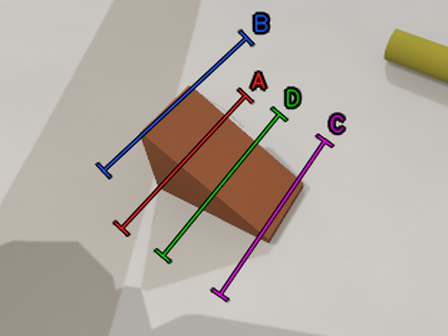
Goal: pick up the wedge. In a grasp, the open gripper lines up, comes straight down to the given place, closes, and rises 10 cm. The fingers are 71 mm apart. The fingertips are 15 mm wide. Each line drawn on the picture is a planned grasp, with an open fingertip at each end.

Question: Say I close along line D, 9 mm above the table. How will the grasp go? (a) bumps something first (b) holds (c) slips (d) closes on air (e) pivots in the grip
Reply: b
